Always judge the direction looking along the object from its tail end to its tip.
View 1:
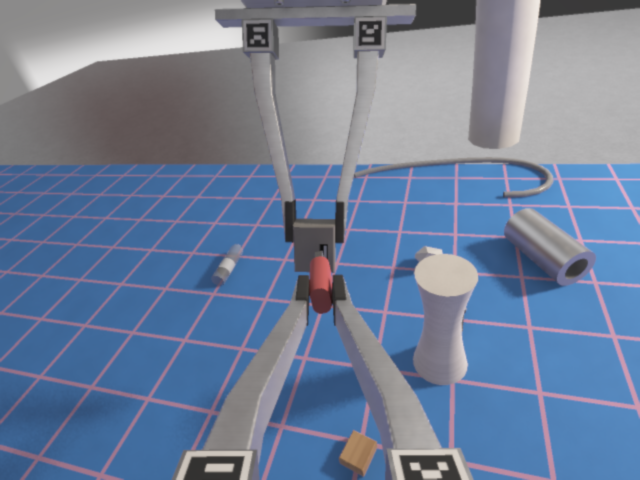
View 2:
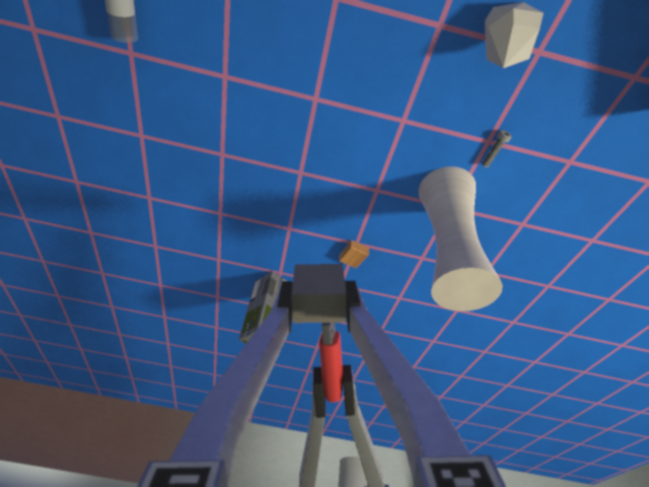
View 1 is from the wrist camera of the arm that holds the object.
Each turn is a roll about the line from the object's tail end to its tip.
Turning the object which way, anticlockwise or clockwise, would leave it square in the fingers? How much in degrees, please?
Clockwise, 12°
